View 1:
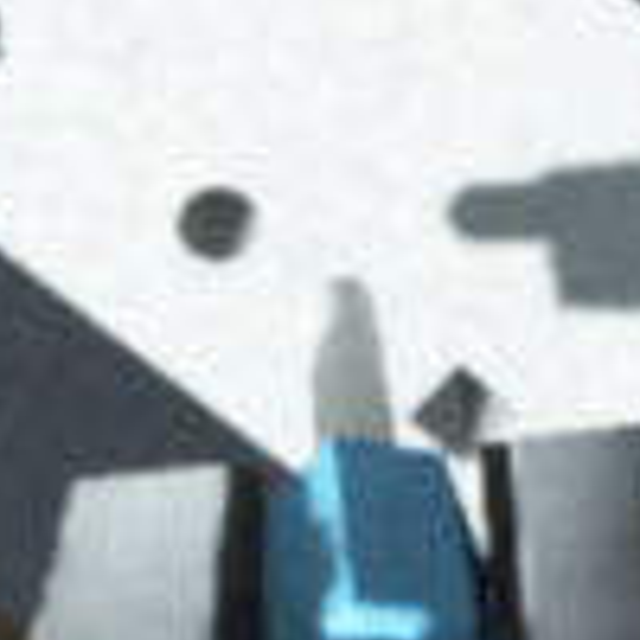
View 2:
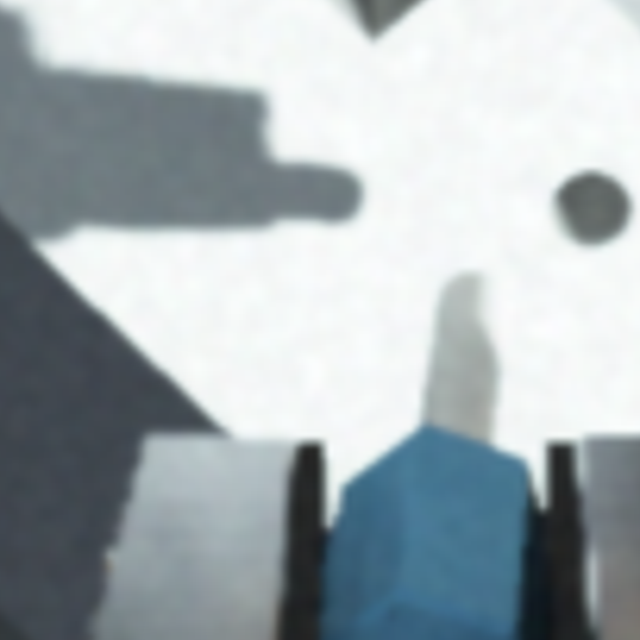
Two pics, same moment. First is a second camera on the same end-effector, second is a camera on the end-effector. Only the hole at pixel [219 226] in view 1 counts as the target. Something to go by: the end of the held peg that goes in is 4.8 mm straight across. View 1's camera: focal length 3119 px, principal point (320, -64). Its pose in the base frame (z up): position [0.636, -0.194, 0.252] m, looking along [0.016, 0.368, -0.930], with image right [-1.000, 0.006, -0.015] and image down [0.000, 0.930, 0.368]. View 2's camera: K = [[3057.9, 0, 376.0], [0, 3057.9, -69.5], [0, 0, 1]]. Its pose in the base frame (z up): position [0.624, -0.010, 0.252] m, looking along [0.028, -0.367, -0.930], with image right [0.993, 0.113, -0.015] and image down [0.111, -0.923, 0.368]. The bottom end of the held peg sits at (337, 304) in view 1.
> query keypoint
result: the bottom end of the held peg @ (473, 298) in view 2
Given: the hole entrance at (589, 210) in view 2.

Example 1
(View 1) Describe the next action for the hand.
Swing the held peg's rear end 4° to the left, pivoting on its tip. Shift the held peg 8 mm to the left and 1 mm further from the camera. Then slide it straight in.
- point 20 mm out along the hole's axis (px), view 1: (204, 377)
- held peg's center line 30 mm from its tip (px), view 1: (374, 572)
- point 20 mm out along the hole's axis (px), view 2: (606, 358)
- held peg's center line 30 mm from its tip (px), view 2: (440, 561)
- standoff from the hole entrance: 12 mm
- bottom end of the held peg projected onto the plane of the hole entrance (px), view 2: (470, 209)
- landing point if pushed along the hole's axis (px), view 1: (339, 213)
